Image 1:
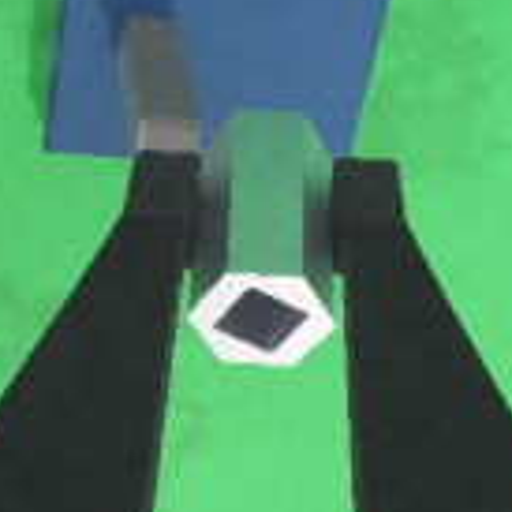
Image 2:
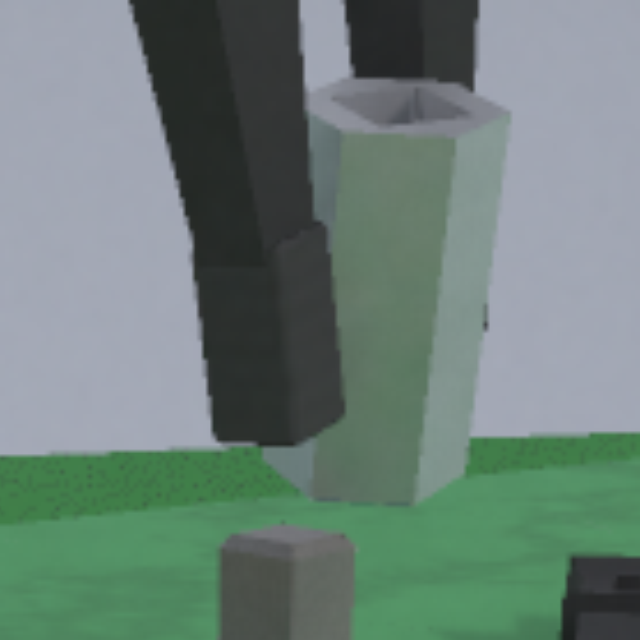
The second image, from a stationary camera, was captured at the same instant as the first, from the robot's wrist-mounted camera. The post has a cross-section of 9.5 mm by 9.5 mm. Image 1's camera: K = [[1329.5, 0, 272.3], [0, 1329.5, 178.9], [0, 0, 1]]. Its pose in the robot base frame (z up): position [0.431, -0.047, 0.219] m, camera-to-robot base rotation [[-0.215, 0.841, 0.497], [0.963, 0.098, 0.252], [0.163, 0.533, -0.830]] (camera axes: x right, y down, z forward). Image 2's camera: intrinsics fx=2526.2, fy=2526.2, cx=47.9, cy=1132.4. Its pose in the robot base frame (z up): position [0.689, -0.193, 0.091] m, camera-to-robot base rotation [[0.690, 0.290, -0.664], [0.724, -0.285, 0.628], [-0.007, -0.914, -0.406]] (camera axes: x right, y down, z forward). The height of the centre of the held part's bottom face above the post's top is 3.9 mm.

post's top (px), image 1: [167, 148]
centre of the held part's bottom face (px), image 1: [267, 153]
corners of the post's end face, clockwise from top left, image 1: [145, 124], [197, 128], [189, 172], [138, 168]
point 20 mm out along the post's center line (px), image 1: [181, 221]
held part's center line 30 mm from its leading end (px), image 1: [262, 298]
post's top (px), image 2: [288, 533]
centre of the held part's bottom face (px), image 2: [363, 469]
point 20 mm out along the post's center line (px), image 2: [294, 310]
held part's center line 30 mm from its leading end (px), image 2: [395, 153]
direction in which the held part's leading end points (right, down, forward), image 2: [-0.02, 0.79, 0.61]
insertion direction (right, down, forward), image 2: [0.01, 0.91, 0.41]
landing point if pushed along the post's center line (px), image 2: [361, 509]
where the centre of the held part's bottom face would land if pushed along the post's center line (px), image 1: [263, 141]
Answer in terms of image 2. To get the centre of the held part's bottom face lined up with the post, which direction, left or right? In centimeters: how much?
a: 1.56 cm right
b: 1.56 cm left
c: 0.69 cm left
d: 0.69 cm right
c
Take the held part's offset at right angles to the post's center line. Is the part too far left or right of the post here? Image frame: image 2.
right
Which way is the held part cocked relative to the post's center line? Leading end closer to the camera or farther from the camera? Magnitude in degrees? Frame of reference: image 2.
farther, 13 degrees
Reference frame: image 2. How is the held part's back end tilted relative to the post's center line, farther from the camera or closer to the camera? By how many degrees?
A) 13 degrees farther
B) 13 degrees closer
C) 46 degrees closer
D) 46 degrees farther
B
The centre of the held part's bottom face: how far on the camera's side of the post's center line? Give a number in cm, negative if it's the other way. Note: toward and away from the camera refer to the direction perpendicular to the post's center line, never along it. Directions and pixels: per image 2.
-1.30
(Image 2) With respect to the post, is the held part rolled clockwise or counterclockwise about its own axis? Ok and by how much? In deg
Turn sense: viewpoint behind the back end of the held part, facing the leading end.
clockwise, 22 degrees
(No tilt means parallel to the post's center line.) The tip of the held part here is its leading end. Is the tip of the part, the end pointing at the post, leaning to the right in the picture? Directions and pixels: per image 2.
No
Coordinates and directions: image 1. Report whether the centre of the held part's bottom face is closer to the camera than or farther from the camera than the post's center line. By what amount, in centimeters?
farther, 0.28 cm
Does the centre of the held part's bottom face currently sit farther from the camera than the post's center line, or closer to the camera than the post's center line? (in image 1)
farther
